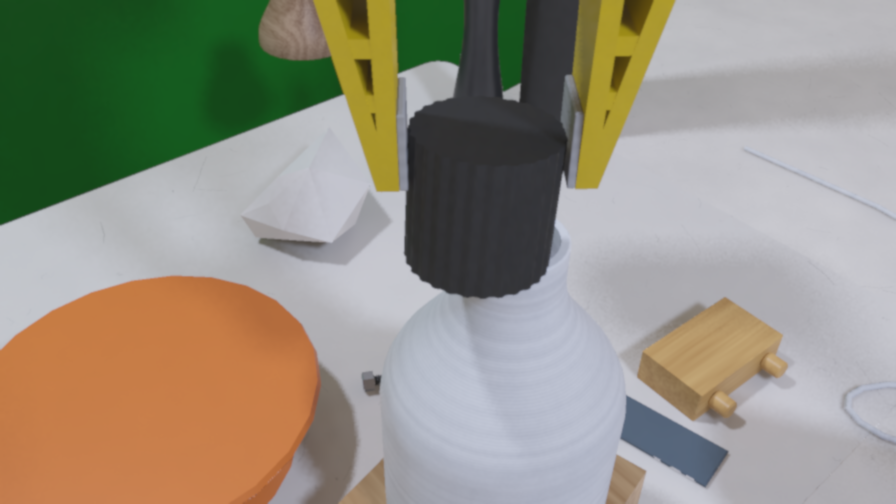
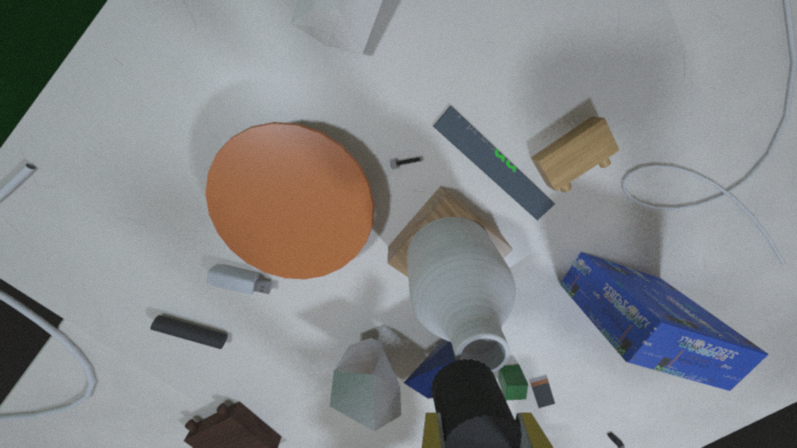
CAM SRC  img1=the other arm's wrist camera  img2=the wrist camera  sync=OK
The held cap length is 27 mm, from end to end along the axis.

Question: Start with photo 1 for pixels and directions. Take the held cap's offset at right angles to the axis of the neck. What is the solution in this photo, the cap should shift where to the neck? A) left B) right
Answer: B
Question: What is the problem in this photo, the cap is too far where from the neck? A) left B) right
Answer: A
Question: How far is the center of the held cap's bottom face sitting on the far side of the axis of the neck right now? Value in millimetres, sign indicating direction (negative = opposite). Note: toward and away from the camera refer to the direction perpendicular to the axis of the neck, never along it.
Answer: -12.5
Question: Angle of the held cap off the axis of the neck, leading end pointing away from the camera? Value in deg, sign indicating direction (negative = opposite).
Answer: -6
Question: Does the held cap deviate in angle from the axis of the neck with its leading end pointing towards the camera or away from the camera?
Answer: Towards
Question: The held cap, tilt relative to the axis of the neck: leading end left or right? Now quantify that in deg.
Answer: Left, 2°
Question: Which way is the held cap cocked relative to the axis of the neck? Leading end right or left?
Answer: Left
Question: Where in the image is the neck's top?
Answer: (514, 237)
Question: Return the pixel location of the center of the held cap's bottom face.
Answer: (476, 254)
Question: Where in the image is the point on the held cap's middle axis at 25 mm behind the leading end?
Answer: (487, 138)
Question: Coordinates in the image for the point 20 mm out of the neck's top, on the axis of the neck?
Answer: (520, 156)
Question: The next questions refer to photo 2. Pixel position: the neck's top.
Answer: (483, 355)
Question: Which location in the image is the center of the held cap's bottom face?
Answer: (463, 385)
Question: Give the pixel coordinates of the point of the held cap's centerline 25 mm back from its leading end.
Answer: (481, 440)
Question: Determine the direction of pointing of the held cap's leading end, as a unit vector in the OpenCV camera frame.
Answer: [-0.06, -0.30, 0.95]
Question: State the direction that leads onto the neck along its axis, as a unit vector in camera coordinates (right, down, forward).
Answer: [-0.01, -0.39, 0.92]
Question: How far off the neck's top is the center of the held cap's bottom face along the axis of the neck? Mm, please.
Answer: 5.1 mm
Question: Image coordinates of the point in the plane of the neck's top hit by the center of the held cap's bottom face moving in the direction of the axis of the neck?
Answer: (461, 375)
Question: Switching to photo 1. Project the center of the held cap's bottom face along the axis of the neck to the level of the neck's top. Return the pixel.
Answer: (475, 274)
